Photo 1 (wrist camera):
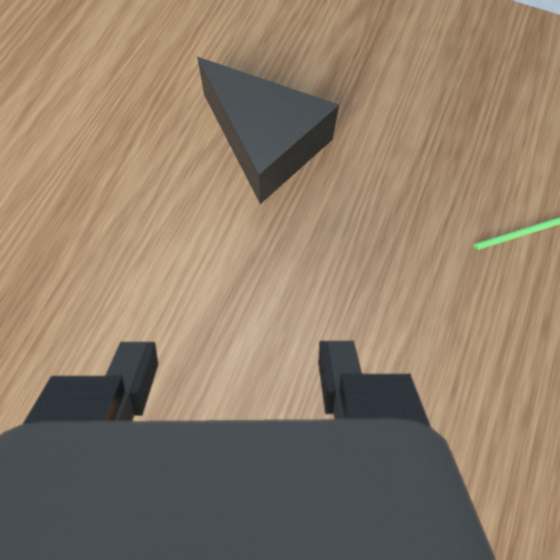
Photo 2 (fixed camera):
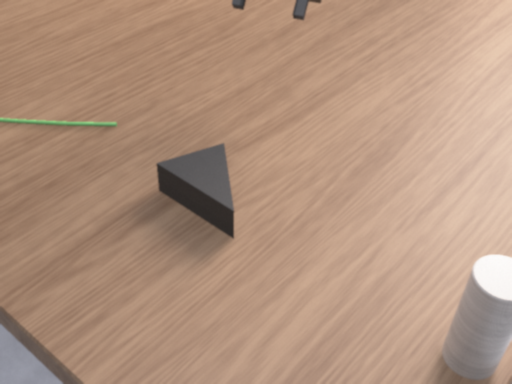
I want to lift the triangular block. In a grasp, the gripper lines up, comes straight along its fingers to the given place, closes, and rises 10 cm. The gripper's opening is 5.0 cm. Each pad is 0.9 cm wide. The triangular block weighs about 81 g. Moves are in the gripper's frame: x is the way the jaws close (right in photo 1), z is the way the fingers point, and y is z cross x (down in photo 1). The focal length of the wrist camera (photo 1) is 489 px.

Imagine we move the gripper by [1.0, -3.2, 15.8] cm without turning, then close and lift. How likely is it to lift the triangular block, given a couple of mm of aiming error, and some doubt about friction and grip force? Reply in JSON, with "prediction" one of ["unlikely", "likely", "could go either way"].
{"prediction": "unlikely"}

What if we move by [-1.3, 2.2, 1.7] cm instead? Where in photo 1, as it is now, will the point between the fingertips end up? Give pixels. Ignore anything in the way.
[208, 370]

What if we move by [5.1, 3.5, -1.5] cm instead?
[400, 467]

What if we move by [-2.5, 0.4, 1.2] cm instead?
[165, 339]

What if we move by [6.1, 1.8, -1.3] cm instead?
[434, 423]

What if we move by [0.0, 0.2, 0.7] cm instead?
[239, 344]

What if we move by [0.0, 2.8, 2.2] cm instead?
[244, 374]

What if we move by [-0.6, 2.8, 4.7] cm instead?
[232, 336]

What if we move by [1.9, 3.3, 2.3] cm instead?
[292, 384]
